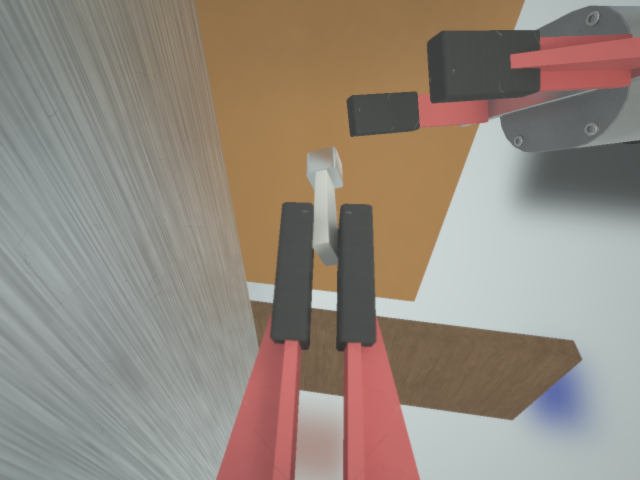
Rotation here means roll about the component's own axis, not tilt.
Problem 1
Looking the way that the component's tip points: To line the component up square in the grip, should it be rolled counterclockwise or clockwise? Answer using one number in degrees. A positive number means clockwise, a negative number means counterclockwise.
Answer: 18

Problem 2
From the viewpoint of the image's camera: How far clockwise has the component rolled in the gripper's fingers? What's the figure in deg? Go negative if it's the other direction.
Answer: -18
